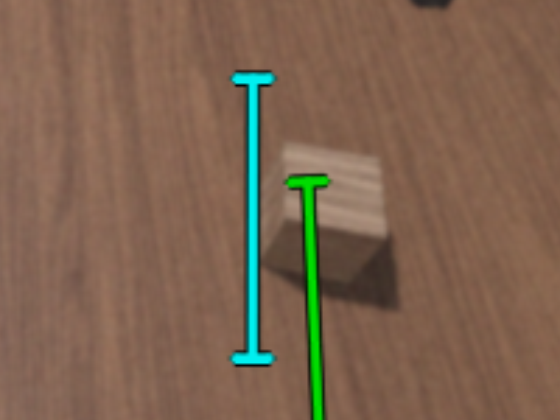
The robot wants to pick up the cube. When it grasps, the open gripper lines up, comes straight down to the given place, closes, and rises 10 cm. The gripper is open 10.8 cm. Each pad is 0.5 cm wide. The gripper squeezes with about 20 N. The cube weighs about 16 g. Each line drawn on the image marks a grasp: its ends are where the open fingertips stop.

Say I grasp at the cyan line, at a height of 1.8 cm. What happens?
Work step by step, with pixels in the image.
Open fingertips: (252, 358) and (253, 78)
Way in: clear.
Between the pads: nothing. They close 0.4 cm to the side of it.
Answer: The fingers miss it, and close on air.
